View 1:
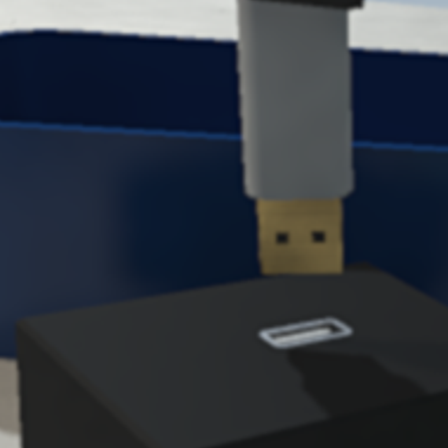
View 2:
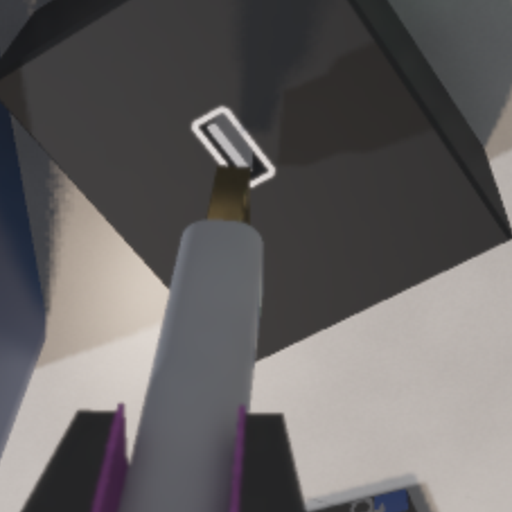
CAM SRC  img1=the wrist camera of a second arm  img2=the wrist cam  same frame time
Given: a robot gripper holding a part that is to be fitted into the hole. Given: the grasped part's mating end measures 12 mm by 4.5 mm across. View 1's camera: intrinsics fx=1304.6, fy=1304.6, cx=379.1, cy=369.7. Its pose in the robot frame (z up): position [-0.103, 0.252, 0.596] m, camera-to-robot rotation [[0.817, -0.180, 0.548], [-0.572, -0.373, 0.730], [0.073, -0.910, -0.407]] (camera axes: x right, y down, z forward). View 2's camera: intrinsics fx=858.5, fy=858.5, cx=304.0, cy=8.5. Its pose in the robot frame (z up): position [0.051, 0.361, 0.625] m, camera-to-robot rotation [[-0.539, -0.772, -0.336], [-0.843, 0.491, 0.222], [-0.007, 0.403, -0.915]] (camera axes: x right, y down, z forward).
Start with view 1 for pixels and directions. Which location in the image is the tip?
(302, 269)

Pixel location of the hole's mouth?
(306, 333)

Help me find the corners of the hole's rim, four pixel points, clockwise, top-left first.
(264, 334), (331, 321), (347, 331), (280, 345)

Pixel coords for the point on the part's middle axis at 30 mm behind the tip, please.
(295, 67)

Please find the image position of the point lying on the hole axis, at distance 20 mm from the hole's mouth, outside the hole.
(313, 208)

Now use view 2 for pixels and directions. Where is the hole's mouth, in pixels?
(233, 149)

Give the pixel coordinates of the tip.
(234, 199)

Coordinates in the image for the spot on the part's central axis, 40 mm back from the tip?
(186, 482)

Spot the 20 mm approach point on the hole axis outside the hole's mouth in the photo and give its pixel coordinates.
(220, 237)

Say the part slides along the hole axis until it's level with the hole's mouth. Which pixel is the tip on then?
(240, 155)

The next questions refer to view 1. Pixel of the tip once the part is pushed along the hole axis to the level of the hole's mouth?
(299, 334)

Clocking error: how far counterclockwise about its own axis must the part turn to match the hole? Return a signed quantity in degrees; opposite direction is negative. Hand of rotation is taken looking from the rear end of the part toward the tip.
+34

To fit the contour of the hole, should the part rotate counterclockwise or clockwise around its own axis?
Counterclockwise

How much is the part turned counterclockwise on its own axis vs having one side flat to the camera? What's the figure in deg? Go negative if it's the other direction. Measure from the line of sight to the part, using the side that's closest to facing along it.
-3

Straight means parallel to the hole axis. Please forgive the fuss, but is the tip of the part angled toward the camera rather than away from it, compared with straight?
Yes

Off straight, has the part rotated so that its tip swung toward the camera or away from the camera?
Toward the camera

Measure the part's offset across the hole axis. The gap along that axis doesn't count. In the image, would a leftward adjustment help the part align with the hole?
No

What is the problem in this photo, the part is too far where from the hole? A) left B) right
A

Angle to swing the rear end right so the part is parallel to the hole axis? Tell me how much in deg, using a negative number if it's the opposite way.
+5

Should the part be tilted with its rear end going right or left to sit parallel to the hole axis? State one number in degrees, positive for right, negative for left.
+5

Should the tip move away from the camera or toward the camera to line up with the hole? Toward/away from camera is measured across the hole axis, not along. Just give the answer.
Away

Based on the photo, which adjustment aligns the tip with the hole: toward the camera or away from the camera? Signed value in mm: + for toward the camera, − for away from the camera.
-0.9
